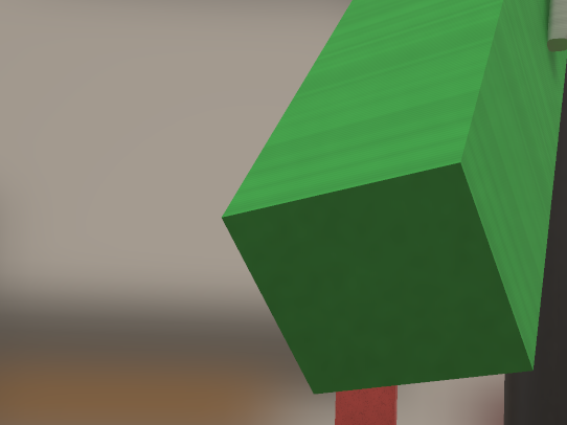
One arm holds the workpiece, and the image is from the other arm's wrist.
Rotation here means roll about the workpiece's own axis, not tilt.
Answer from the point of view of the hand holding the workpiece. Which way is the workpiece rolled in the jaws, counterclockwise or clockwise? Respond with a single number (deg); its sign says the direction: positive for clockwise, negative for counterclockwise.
11.8

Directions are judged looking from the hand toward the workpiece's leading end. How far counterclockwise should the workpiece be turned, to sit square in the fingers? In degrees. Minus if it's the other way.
11.8

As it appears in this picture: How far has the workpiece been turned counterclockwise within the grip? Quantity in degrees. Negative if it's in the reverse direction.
11.8

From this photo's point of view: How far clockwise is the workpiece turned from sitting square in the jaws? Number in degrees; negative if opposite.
-11.8
